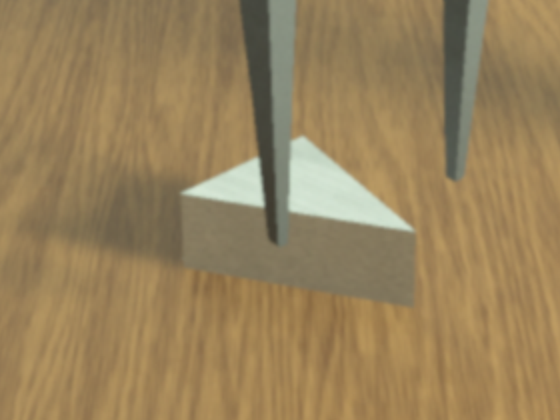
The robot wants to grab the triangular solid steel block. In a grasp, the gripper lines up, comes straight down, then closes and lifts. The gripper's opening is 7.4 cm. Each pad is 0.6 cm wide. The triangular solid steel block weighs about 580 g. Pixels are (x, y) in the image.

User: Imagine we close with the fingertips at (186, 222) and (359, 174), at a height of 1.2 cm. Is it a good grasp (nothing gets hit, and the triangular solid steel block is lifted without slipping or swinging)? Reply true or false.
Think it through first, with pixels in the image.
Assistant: Way in: clear.
The fingers overlap it by 1.8 cm from their tips.
They meet a corner or a slope.
That's too steep for friction to hold.
Answer: false
